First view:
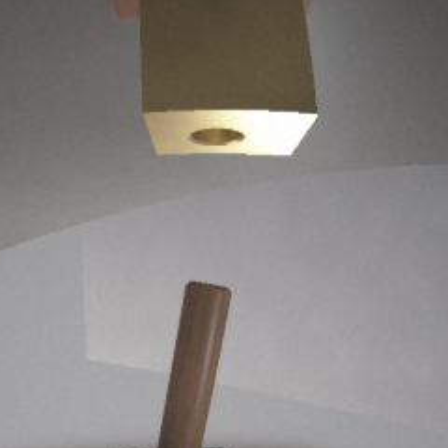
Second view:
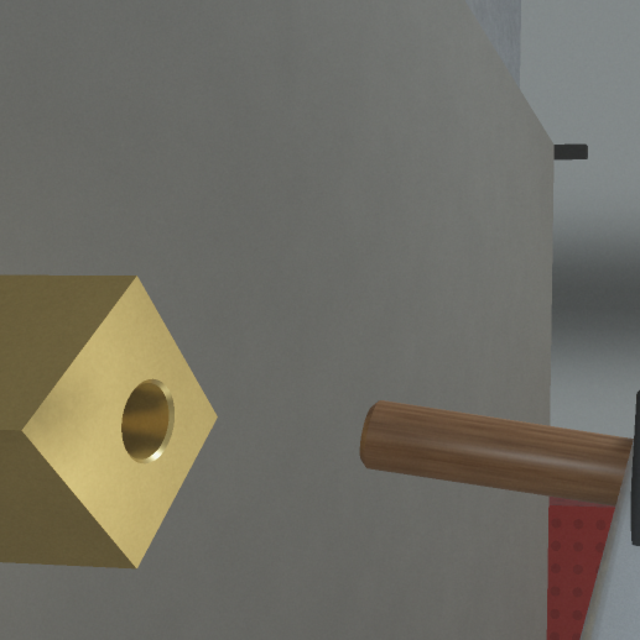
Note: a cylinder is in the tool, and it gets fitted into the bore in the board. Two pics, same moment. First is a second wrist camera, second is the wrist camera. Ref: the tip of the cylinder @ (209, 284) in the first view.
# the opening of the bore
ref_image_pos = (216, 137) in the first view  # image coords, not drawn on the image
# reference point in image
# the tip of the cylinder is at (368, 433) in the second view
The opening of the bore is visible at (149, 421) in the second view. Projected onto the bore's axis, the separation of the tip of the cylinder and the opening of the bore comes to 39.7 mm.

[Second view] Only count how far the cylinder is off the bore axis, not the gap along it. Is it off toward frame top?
No

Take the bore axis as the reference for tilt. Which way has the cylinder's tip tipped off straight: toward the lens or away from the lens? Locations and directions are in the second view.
Toward the lens, by 8°.

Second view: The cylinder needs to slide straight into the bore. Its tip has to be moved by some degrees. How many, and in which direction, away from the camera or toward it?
8 degrees, away from the camera.

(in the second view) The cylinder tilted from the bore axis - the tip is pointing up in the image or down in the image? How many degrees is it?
Up, 7°

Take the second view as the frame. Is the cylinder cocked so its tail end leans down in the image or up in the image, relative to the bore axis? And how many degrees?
Down, 7°

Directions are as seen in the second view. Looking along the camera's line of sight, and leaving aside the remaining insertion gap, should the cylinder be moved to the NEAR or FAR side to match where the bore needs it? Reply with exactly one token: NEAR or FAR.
NEAR

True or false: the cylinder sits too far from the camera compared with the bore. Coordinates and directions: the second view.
True

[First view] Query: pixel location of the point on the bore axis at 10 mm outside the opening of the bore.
(218, 172)

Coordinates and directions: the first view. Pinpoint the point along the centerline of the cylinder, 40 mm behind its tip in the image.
(182, 429)

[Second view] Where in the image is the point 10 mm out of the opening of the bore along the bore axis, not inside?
(201, 422)

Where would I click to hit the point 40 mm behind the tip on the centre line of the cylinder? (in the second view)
(590, 467)

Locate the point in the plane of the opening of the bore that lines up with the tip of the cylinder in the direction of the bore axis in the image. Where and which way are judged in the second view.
(159, 427)

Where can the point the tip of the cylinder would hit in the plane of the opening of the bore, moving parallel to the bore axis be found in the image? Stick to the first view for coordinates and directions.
(204, 138)

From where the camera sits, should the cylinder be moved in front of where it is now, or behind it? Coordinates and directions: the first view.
in front

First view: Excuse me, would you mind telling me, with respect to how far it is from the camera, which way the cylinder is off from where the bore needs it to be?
Too far from the camera
